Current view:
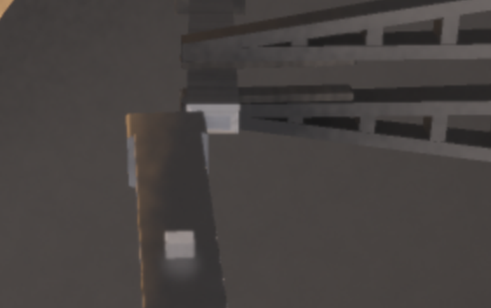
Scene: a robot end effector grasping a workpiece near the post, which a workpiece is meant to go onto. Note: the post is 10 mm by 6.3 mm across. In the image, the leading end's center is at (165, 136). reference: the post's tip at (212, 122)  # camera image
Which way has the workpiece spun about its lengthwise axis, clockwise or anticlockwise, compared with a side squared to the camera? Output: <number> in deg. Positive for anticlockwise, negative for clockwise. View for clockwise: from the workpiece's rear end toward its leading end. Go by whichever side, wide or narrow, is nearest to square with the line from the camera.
-3.8

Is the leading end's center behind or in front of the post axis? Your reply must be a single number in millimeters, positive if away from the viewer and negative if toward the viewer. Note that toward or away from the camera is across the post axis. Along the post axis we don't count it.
-0.4

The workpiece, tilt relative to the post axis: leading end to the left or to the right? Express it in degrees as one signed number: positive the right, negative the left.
-4.3

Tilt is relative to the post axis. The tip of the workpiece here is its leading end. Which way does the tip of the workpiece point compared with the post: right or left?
Left

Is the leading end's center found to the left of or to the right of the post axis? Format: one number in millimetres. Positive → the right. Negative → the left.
-8.8

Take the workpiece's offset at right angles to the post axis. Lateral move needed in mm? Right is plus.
8.8 mm
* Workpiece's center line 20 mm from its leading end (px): (171, 197)
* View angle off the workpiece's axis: 31.6 degrees
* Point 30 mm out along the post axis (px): (214, 211)
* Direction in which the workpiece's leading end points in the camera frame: [-0.06, -0.46, 0.88]

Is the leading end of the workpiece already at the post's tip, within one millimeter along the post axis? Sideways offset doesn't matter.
No
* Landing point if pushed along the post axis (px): (166, 120)
